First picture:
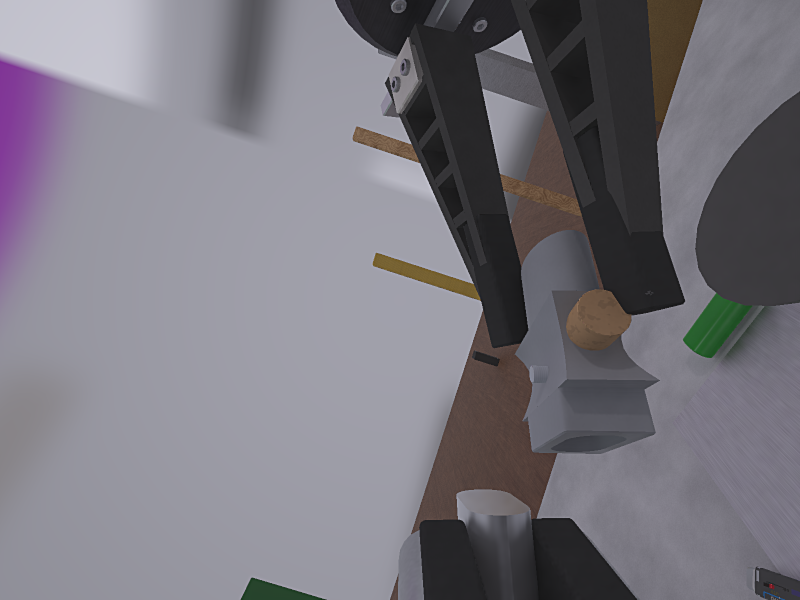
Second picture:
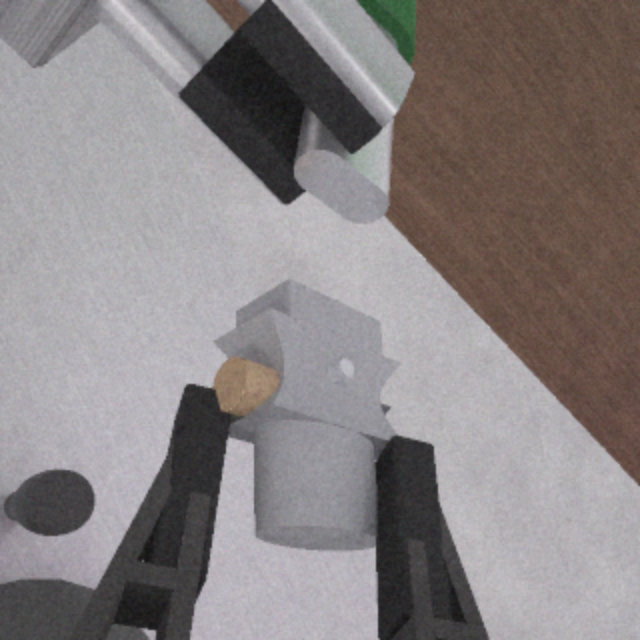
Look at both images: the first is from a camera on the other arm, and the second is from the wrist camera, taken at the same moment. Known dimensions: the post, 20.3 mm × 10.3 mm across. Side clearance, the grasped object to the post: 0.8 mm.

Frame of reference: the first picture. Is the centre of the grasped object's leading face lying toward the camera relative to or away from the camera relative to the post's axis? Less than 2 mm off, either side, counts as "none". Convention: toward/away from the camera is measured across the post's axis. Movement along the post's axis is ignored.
Away
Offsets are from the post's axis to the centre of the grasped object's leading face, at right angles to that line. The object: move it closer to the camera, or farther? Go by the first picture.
Closer
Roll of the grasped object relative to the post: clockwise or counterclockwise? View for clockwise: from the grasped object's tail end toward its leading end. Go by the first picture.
Clockwise
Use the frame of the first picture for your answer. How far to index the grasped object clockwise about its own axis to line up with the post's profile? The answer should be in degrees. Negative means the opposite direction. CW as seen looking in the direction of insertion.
-4.2
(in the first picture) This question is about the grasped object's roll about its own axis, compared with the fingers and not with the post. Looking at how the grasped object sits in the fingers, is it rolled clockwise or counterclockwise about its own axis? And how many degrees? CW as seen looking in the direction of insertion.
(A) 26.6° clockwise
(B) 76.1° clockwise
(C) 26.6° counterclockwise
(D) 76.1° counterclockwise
A
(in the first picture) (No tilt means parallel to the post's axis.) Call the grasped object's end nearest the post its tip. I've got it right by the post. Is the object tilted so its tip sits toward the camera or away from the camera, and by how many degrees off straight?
Tip toward the camera, 14.0°
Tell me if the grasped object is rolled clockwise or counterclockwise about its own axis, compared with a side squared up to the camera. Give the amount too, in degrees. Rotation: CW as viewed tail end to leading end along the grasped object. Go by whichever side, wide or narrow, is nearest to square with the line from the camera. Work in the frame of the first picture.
Counterclockwise, 21.0°
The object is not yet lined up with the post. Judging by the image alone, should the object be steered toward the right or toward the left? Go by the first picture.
Toward the left
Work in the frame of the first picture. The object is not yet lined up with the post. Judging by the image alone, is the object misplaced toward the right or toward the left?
Toward the right
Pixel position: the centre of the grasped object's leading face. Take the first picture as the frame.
[586, 444]
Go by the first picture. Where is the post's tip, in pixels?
[490, 500]
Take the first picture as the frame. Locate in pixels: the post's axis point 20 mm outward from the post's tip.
[481, 386]
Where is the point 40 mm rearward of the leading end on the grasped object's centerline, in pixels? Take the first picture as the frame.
[557, 286]
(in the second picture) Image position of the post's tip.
[341, 188]
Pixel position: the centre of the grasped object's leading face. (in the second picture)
[309, 316]
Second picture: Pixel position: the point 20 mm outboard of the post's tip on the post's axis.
[332, 264]
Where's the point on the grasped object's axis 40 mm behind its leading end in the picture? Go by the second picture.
[318, 500]
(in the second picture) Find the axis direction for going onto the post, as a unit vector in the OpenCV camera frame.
[0.07, -0.80, 0.59]
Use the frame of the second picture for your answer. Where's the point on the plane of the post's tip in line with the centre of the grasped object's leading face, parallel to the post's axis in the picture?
[313, 290]
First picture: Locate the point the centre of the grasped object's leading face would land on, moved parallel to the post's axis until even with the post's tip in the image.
[591, 481]
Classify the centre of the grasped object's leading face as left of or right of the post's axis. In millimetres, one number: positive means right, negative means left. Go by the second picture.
-3
